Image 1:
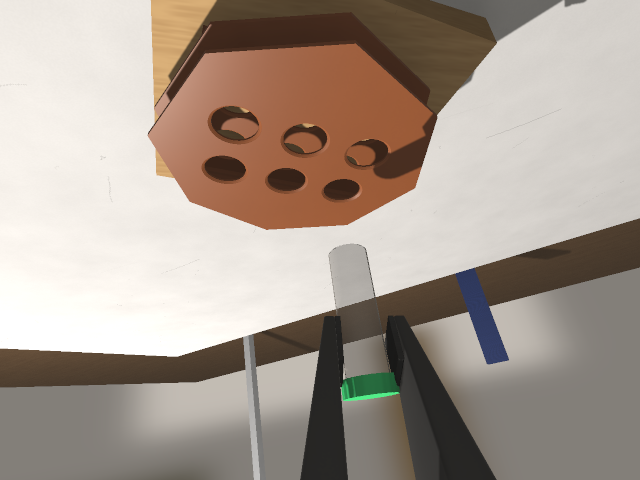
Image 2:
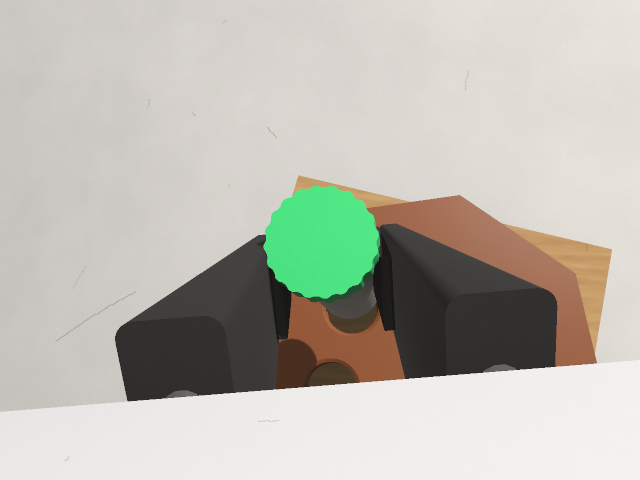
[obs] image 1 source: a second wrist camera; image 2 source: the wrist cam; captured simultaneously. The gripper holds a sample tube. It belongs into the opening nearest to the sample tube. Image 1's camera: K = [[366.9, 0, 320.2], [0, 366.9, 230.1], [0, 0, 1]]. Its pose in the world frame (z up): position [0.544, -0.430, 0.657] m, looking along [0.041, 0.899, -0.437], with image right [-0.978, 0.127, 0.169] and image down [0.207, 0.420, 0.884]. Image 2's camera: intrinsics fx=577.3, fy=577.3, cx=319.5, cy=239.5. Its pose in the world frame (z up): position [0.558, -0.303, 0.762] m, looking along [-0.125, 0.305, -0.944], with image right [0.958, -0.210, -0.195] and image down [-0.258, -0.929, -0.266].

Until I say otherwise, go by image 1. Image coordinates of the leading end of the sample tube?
(347, 251)
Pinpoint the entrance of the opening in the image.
(341, 191)
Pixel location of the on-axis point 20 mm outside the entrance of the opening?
(344, 224)
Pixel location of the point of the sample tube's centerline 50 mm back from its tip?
(365, 360)
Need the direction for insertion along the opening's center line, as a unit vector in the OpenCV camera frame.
[-0.05, -0.87, 0.48]
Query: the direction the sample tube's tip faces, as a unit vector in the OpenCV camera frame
[-0.12, -0.87, 0.48]
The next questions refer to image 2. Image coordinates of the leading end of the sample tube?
(349, 288)
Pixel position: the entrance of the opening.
(351, 306)
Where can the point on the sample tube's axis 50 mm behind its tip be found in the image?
(329, 255)
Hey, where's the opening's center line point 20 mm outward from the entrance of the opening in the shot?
(350, 299)
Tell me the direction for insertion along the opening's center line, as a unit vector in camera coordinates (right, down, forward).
[0.07, 0.24, 0.97]
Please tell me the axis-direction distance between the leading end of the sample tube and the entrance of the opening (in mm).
34 mm
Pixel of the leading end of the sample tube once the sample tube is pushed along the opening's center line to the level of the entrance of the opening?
(351, 303)
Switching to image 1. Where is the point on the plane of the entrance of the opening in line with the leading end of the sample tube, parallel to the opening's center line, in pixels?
(341, 192)
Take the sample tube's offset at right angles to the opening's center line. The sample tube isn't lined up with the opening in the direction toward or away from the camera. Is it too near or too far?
Too far
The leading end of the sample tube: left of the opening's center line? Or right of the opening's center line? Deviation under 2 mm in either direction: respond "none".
none
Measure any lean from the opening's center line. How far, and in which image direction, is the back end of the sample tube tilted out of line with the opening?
4° to the right
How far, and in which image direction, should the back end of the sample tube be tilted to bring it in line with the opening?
4° to the left
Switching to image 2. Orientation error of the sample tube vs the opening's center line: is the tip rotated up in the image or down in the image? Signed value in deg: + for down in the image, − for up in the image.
0
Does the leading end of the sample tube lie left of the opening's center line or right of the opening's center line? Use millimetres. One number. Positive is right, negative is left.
0
